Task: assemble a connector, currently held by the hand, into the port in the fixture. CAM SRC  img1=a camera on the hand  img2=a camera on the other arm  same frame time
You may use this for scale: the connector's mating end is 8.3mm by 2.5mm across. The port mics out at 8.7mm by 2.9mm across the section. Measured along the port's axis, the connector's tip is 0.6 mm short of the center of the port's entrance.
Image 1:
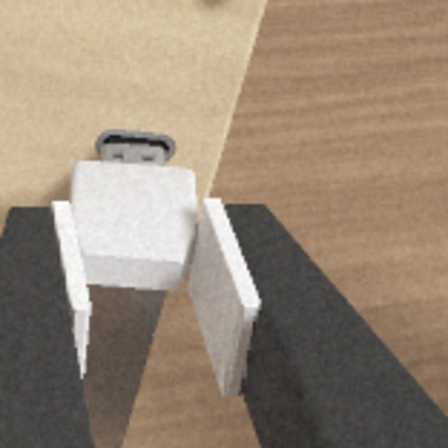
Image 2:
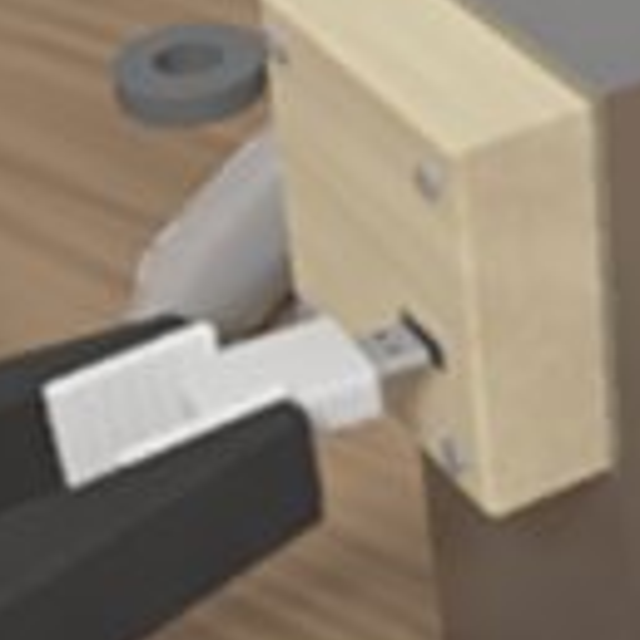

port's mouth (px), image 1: (135, 146)
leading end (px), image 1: (132, 151)
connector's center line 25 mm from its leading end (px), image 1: (129, 269)
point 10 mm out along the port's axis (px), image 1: (143, 189)
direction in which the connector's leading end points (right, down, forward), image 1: [0.15, -0.61, 0.78]
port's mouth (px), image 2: (422, 340)
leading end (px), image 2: (417, 343)
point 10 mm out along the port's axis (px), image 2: (340, 372)
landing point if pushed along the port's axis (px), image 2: (421, 342)
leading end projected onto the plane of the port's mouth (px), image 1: (132, 149)

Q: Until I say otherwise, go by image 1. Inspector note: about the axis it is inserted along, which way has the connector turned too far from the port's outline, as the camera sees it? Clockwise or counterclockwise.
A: counterclockwise

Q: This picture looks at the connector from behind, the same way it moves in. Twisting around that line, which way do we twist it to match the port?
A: Clockwise.

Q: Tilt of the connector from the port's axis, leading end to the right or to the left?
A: right

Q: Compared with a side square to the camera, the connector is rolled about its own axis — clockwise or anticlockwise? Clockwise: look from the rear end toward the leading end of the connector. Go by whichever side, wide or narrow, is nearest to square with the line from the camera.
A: clockwise

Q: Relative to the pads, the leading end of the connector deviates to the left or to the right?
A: right

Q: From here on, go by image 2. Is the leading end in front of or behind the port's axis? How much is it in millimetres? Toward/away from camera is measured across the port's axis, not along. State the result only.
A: behind, 0.6 mm
